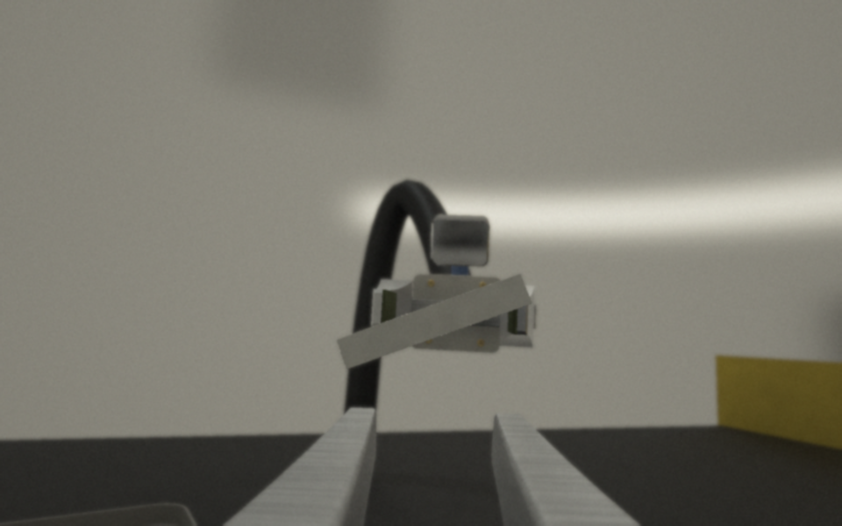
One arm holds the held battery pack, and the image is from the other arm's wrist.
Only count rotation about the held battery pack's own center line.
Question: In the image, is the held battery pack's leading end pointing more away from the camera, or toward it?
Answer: toward
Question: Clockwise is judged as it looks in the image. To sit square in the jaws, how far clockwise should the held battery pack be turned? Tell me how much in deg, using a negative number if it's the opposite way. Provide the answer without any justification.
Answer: +22
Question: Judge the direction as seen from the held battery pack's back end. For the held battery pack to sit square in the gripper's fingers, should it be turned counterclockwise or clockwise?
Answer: counterclockwise
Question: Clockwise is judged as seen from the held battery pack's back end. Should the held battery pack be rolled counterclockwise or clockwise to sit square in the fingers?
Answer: counterclockwise
